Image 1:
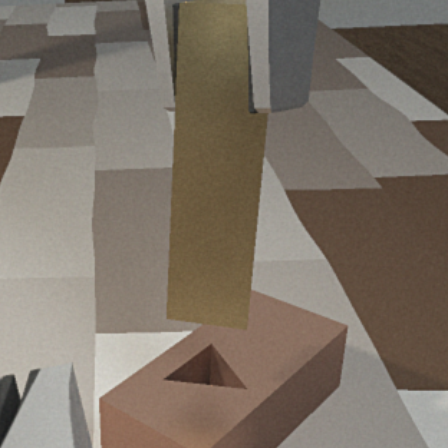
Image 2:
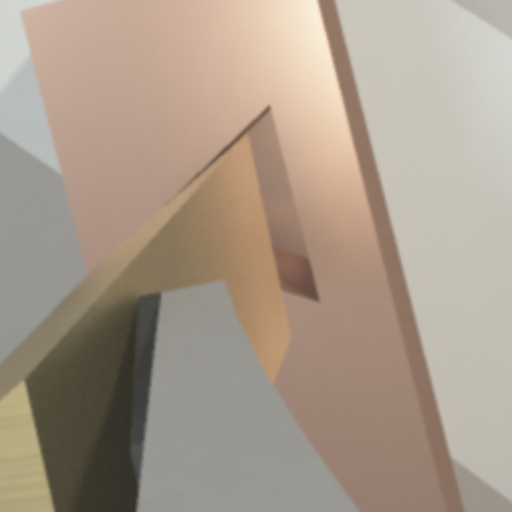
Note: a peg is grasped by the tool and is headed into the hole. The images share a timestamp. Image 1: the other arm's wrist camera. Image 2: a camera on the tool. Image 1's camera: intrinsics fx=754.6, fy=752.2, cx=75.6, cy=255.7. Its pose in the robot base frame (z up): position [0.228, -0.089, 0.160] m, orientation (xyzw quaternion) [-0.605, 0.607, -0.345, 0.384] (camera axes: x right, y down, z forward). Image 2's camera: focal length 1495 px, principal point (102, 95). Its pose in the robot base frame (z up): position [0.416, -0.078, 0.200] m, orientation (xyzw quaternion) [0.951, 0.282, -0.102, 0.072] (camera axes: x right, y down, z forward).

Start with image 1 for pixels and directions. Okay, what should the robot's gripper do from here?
Roll the peg 3° counterclockwise, as seen from its rear end. Then slide it straight in.
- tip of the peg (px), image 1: (209, 313)
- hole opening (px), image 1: (207, 370)
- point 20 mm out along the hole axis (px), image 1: (209, 312)
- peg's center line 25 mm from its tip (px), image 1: (214, 232)
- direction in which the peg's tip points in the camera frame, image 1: [0.02, 0.90, 0.44]
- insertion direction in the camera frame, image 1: [0.05, 0.88, 0.47]
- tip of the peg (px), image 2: (210, 245)
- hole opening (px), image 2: (238, 216)
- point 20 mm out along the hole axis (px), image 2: (210, 246)
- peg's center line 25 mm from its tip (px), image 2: (167, 306)
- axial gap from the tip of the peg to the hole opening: 20 mm
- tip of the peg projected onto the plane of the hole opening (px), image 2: (238, 216)
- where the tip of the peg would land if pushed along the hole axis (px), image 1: (207, 370)
